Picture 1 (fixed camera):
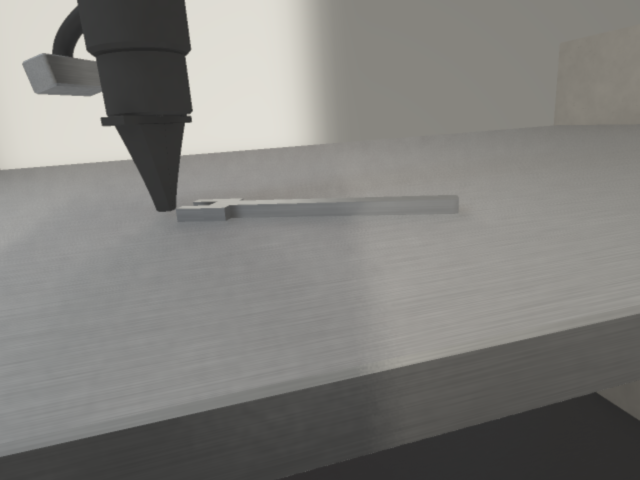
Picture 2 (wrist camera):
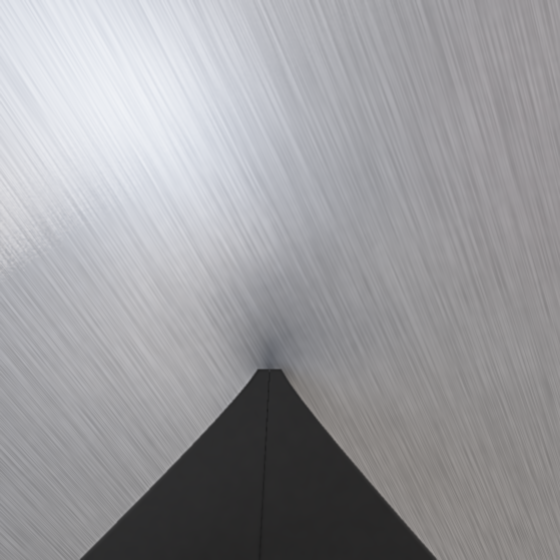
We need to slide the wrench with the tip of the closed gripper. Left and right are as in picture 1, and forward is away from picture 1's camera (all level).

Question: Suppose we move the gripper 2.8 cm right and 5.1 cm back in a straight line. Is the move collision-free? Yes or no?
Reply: No
